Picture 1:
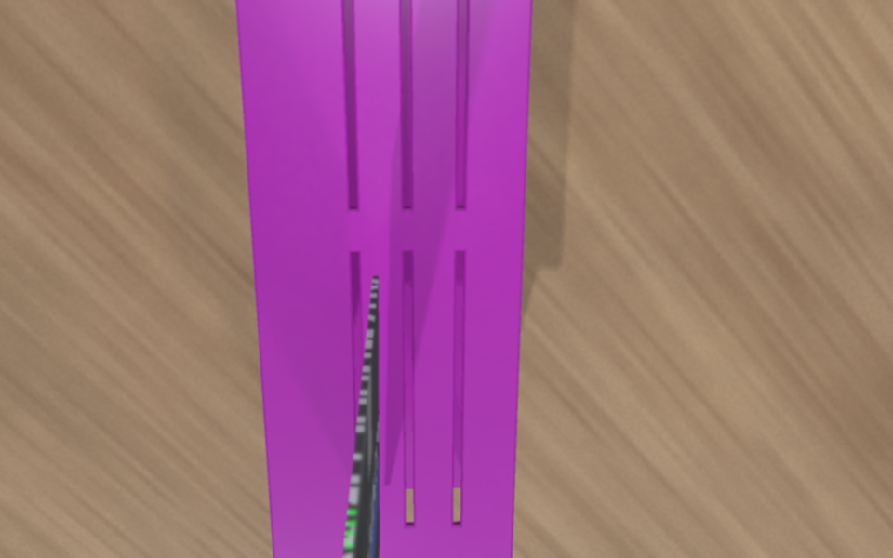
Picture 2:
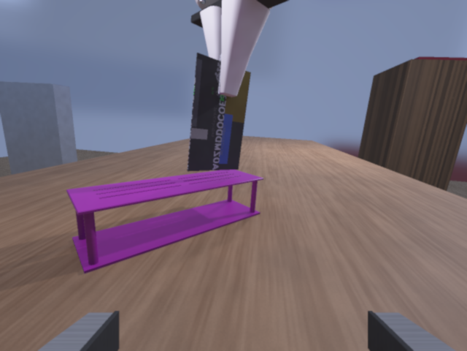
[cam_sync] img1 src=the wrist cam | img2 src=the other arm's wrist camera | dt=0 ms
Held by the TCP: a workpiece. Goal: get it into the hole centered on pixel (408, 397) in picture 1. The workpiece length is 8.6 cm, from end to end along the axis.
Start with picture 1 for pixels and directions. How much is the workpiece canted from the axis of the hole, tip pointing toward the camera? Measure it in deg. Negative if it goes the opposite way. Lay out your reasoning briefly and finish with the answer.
If it were straight, the workpiece would be seen about 30° from end-on
It's seen about 34° from end-on
Its back end leans 34 - 30 = 4° away from the camera, so its tip points toward the camera
So: 4
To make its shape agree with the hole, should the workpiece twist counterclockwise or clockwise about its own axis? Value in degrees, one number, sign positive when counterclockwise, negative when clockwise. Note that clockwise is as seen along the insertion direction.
1
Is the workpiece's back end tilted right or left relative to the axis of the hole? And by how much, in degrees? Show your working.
Tip at (376, 419)
30 mm back along its center line: (367, 536)
If it were straight, that would be at (371, 525)
The difference has a component of 3.4 px left
At about 7.04 px/mm, that's 3.4 / 7.04 = 0.5 mm
Its back end leans asin(0.5 / 30) = 1° that way, so its tip points right
So: 1° left
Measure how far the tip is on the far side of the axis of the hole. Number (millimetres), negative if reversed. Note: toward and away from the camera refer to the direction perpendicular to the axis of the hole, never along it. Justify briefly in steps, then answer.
Picture 1: tip at (376, 419), hole at (408, 397)
Picture 2: tip at (215, 170), hole at (210, 177)
Let g be the gap along the axis, d the offset away from picture 1's camera, and s the offset to the right in picture 1
s ≈ -5.4 mm
In picture 1 it looks 3.6 mm out along the axis: 0.48 g + 0.88 d + 0.03 s = 3.6
In picture 2 it looks 6.1 mm out along the axis: 0.97 g + 0.14 d + 0.21 s = 6.1
Solving: g = 7.4 mm, d = 0.2 mm
So: 0.2
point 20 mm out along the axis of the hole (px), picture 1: (409, 458)
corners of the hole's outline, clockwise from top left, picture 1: (403, 257), (411, 257), (413, 522), (406, 522)
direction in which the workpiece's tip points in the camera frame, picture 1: [-0.02, -0.44, 0.90]
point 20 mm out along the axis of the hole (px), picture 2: (211, 154)
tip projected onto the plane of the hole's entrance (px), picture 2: (214, 178)
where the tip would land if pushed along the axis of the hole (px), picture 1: (377, 397)
